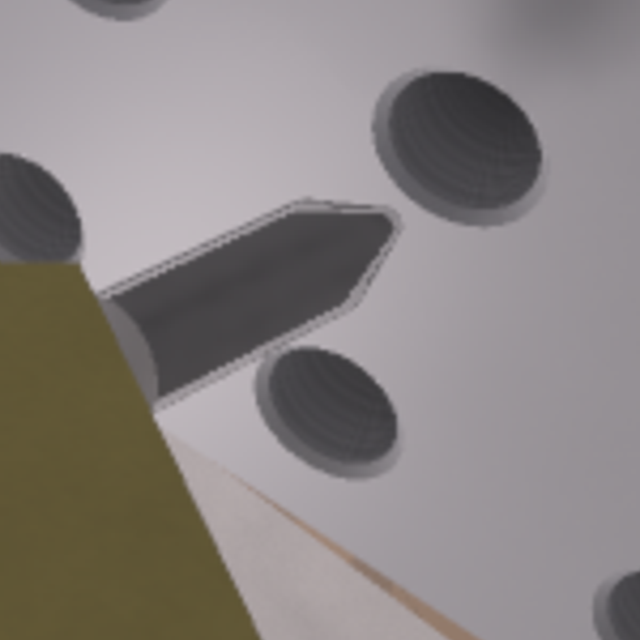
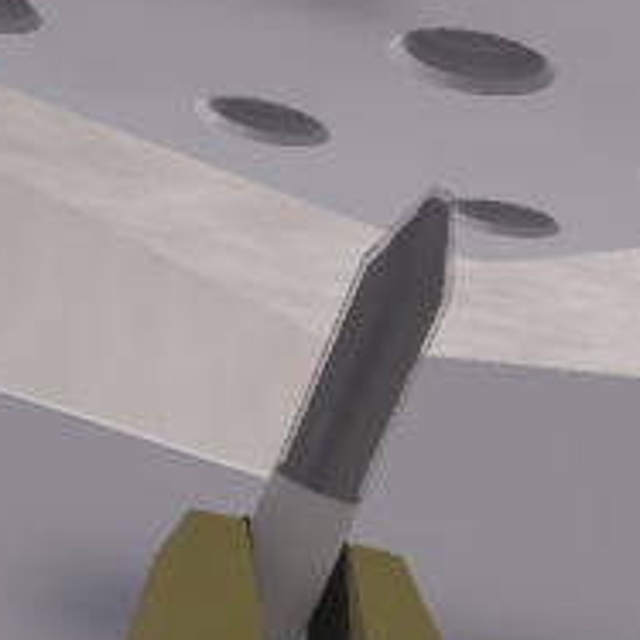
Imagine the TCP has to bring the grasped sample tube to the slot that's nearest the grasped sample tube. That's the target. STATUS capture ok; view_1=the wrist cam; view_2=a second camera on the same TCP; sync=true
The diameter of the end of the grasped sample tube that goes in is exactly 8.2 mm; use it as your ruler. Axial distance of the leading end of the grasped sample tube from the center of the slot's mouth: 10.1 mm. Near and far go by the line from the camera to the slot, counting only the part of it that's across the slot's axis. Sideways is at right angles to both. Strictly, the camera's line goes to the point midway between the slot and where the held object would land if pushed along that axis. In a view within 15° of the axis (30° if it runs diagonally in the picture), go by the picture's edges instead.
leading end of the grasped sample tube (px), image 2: (445, 190)
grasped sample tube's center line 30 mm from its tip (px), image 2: (303, 518)
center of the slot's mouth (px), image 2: (471, 63)
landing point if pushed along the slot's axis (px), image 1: (445, 149)
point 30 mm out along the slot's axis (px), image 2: (393, 425)
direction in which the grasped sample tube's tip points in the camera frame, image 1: [0.78, -0.24, 0.58]
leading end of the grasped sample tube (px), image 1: (391, 221)
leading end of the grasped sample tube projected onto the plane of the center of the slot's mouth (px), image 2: (471, 68)

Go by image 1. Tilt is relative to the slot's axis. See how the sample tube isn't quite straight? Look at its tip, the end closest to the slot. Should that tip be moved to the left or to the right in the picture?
Left

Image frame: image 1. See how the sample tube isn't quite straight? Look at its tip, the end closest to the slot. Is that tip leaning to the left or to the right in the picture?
Right
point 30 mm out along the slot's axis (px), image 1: (280, 388)
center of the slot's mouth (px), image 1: (458, 147)

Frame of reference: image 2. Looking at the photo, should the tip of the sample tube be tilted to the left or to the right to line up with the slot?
To the left.
